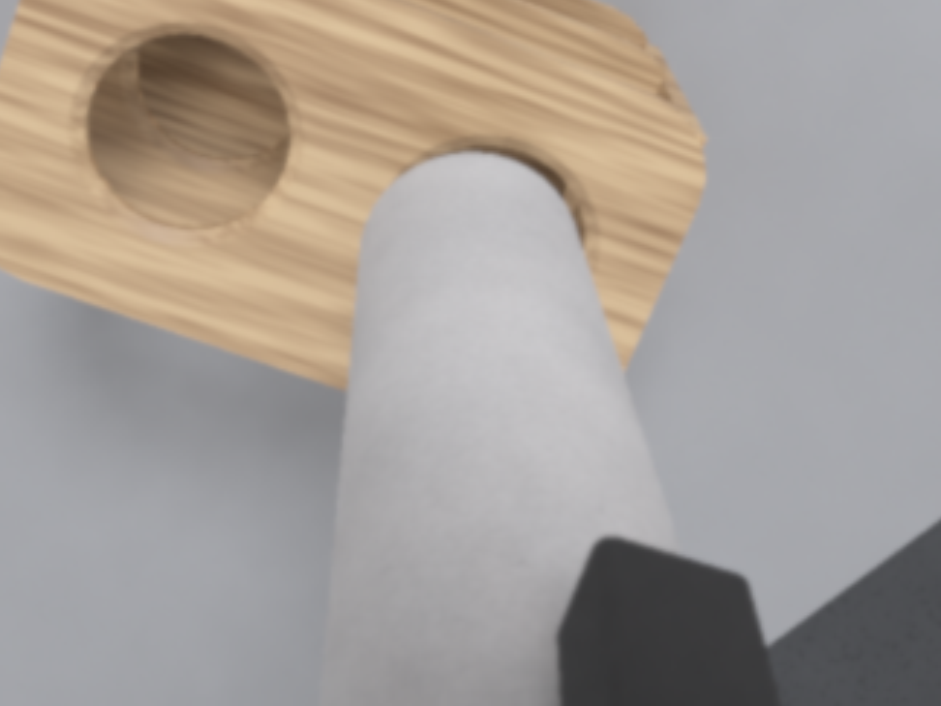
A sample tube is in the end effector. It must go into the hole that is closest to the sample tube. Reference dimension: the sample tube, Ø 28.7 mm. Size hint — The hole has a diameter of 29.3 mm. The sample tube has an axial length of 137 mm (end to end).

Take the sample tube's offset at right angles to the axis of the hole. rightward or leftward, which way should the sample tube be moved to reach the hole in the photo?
rightward

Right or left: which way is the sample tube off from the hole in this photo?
It's off to the left.

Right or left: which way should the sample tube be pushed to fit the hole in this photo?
It should be pushed to the right.

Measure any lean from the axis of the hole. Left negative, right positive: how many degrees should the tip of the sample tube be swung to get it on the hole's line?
2°

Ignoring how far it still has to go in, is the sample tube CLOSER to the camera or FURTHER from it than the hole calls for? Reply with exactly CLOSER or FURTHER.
CLOSER

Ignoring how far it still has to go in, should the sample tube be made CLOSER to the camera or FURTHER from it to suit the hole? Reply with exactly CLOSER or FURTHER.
FURTHER
